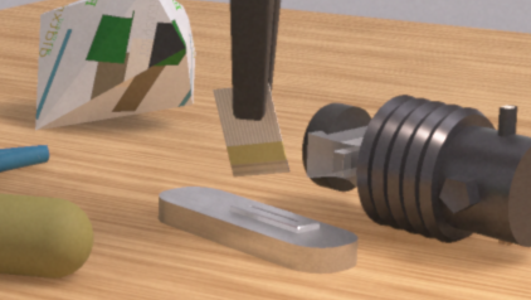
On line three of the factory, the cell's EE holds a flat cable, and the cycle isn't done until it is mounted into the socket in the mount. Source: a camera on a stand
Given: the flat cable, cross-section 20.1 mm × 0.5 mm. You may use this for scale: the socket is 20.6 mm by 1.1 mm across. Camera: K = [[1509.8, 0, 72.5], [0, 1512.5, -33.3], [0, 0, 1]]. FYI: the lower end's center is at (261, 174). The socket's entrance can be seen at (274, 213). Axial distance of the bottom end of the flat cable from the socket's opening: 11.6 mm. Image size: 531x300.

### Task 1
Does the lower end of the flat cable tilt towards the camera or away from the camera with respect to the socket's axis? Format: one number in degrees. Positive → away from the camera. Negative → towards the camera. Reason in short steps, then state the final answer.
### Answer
If it were straight, the flat cable would be seen about 76° from end-on
It's seen about 77° from end-on
Its top leans 77 - 76 = 1° away from the camera, so its lower end points towards the camera
So: -1

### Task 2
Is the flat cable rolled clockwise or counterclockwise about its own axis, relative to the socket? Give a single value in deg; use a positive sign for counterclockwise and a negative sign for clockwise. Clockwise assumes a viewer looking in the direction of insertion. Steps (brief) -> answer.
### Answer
Across its lower end, its midline runs from (234, 176) to (288, 172)
Matched to the socket, that would run from (239, 174) to (283, 175)
So it's rolled about 16° counterclockwise
So: +16

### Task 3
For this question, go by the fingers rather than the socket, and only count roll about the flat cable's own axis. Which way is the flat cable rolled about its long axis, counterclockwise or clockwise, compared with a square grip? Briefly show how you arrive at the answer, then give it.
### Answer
Across its lower end, its midline runs from (234, 176) to (288, 172)
Square in the fingers, that would run from (231, 179) to (291, 169)
So it's rolled about 19° clockwise
So: Clockwise

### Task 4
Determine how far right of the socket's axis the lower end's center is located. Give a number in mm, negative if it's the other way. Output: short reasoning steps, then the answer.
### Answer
Lower end at (261, 174), socket at (274, 213)
Gap along the axis ≈ 11.6 mm
Pushed straight in, it lands at (259, 210)
Its miss has a component of 14.4 px left
Scale that way ≈ 3.24 px/mm
Offset = 14.4 / 3.24 = 4.4 mm
So: -4.4
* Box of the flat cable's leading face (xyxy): [234, 171, 289, 177]
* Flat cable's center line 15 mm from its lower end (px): (250, 128)
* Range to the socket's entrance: 48.0 cm
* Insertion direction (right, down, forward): [-0.03, 0.99, 0.12]
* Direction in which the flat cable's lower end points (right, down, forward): [0.24, 0.97, 0.07]
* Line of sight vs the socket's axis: 74°
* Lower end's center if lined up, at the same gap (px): (275, 177)
